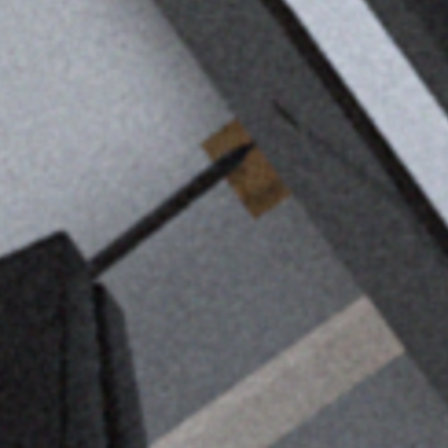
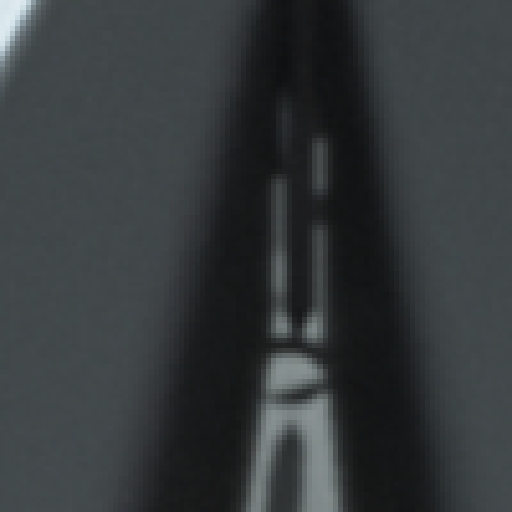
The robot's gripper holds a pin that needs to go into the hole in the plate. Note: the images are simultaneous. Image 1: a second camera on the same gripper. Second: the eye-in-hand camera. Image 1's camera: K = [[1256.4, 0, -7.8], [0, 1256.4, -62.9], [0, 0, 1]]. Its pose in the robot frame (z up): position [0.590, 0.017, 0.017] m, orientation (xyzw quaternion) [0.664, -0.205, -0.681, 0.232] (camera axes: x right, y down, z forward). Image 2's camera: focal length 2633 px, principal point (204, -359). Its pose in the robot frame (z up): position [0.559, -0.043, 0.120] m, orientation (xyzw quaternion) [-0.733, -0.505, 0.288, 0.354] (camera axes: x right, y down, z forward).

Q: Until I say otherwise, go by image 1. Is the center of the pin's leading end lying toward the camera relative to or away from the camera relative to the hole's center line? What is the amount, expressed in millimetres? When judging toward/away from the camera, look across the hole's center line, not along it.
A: toward, 0.6 mm

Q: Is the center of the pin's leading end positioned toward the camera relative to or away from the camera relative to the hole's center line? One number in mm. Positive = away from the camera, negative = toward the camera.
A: -0.6

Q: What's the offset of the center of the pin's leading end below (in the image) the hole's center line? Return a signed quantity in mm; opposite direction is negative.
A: 0.0

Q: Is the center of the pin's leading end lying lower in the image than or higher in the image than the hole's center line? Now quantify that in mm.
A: 0.0 mm
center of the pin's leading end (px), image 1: (255, 141)
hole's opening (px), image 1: (286, 117)
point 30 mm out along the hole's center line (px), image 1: (29, 318)
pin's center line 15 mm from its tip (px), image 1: (128, 241)
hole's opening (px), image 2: (290, 368)
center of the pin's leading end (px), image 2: (297, 338)
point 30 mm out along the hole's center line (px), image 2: (296, 14)
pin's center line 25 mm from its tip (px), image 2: (303, 41)
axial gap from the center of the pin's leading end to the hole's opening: 3.7 mm
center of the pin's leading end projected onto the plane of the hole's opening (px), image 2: (296, 376)
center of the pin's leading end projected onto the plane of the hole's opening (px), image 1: (287, 116)
